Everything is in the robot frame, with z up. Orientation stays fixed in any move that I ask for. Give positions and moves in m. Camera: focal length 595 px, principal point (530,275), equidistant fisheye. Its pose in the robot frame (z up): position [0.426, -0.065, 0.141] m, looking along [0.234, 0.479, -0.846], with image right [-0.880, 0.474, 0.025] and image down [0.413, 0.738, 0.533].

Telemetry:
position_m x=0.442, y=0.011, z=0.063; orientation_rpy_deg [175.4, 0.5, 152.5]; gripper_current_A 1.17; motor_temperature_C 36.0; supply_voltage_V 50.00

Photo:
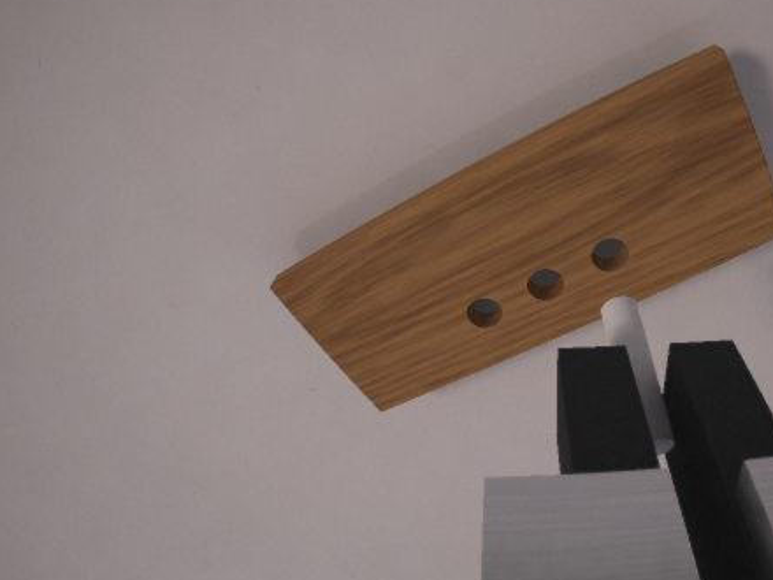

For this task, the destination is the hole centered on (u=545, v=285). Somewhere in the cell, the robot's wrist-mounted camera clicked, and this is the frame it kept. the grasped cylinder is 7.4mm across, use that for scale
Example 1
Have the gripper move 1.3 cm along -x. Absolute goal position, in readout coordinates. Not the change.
x=0.429, y=0.011, z=0.063

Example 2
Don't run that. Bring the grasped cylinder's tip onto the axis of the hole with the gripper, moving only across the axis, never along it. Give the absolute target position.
x=0.460, y=0.017, z=0.063
